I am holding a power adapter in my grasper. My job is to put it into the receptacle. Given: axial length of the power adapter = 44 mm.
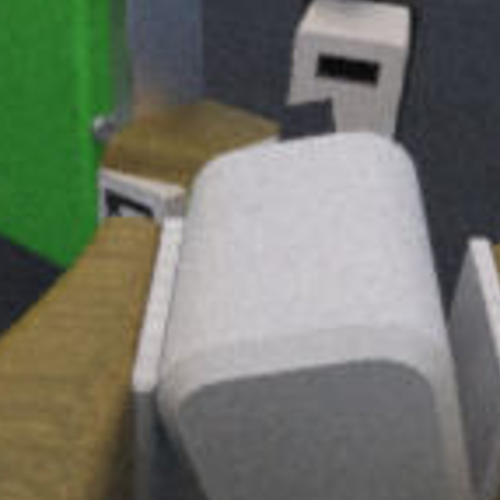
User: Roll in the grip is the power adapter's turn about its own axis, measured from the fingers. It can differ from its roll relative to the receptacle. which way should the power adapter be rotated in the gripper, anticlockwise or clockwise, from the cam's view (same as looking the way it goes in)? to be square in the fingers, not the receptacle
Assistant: clockwise
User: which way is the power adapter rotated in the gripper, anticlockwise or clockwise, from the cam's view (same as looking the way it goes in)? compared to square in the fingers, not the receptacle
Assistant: anticlockwise
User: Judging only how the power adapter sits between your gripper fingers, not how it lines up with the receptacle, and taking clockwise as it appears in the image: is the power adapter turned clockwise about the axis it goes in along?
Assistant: No
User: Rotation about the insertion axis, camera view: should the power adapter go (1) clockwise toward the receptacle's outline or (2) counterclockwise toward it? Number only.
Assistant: 1
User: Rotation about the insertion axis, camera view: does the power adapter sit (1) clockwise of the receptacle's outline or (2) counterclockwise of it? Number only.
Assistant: 2
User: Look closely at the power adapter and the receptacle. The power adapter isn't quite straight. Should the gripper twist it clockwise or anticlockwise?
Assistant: clockwise
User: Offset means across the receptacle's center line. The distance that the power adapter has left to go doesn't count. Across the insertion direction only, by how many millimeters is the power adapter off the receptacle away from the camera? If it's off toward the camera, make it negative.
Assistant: +1.6 mm
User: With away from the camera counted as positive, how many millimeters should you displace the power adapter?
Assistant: -1.6 mm
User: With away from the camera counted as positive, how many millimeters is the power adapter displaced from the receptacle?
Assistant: 1.6 mm
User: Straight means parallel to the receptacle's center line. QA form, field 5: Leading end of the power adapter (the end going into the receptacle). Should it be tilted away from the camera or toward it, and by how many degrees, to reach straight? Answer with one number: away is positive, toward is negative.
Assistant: 10.4°
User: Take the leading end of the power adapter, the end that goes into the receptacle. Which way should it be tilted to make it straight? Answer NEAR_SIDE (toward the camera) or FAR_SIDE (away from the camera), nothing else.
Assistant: FAR_SIDE
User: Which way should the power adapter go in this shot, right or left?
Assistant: It should go right.
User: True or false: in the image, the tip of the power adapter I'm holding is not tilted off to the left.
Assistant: False
